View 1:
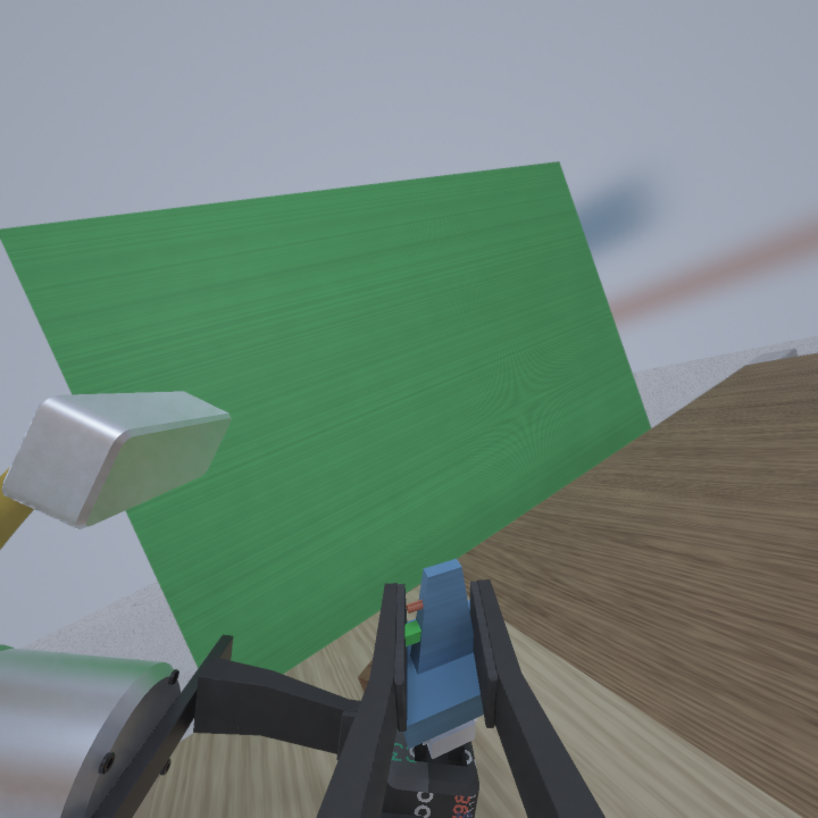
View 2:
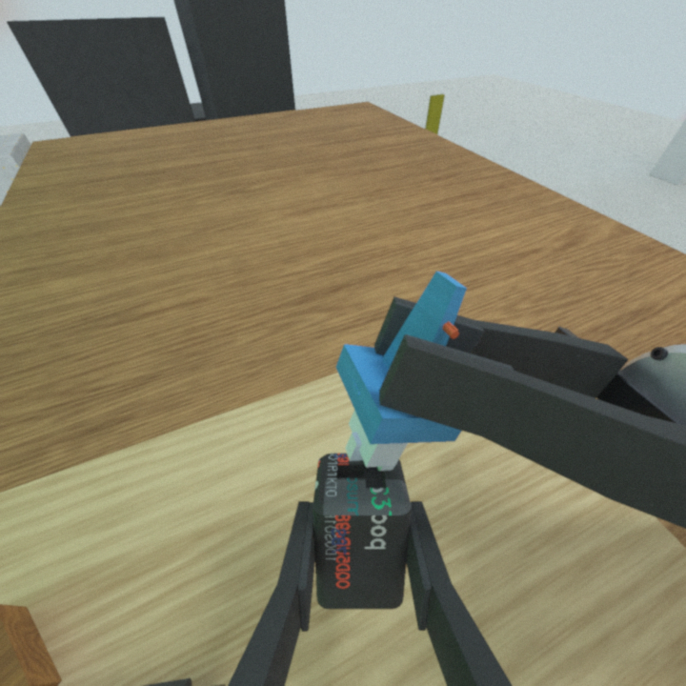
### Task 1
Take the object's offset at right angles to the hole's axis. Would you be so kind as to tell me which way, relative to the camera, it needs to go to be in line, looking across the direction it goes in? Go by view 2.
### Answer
Toward the camera

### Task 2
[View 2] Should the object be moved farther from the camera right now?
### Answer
No

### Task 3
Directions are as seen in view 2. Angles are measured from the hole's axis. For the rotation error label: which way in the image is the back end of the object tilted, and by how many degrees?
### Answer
Right, 18°

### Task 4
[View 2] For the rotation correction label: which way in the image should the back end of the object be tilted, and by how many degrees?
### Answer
Left, 18°

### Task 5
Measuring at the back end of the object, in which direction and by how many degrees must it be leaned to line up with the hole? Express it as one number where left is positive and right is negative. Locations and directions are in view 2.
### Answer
+18°

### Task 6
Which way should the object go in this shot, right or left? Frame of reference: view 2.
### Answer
It should go left.

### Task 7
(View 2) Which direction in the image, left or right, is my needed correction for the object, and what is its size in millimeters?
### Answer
Left, 1.9 mm

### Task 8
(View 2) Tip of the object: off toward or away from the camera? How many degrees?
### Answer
Away, 10°

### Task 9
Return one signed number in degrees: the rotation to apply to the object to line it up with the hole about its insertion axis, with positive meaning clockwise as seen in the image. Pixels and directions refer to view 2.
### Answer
20

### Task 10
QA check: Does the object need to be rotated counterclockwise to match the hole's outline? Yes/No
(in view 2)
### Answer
No
